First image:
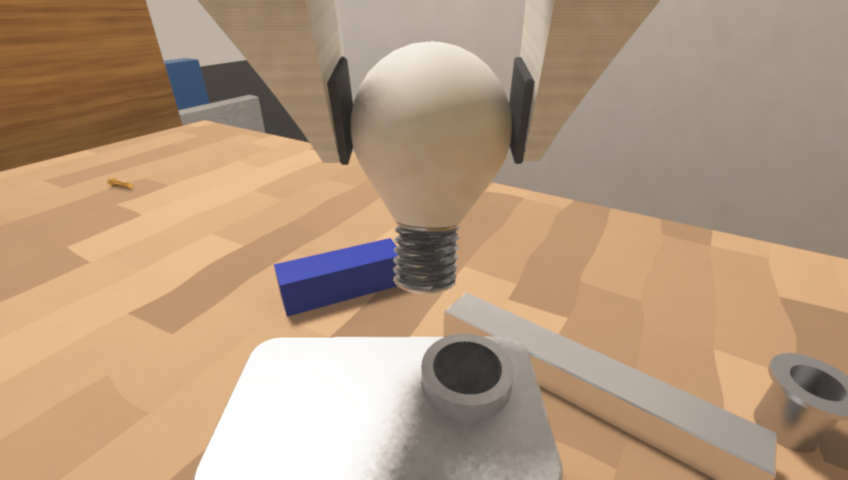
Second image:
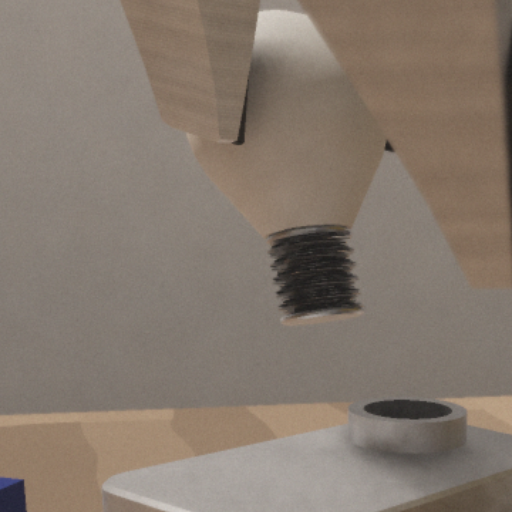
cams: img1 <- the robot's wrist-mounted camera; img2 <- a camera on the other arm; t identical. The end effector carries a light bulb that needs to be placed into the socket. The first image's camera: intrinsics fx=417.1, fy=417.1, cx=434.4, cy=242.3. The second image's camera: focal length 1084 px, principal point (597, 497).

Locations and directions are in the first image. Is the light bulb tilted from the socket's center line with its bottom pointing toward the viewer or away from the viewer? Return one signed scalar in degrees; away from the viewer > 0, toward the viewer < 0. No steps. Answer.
-16
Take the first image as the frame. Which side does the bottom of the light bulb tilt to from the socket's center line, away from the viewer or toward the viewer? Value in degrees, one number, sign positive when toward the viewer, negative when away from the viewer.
16
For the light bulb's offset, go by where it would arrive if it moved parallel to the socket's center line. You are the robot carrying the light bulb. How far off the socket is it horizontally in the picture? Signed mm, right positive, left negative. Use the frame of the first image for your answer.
-12.1 mm
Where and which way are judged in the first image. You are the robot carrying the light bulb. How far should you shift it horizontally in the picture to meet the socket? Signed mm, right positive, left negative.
+12.1 mm
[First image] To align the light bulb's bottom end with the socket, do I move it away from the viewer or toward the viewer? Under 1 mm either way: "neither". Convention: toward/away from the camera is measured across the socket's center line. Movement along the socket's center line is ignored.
toward
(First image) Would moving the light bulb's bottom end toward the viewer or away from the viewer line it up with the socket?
toward
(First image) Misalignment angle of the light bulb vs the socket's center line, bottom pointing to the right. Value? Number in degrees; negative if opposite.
-1
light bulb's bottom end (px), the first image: (424, 282)
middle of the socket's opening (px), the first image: (467, 366)
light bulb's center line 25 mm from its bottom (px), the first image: (428, 188)
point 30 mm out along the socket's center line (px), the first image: (475, 272)
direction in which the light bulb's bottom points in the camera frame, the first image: [-0.05, 0.96, 0.26]
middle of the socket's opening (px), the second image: (408, 409)
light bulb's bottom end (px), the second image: (323, 319)
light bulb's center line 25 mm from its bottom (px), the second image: (300, 191)
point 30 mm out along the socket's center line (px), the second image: (411, 260)
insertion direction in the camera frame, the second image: [-0.07, 0.96, 0.29]
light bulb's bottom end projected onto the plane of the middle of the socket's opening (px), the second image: (323, 406)
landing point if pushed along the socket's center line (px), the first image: (424, 332)
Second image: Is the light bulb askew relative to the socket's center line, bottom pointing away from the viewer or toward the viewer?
toward
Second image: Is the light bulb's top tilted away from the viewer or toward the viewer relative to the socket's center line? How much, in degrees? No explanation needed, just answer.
13 deg away
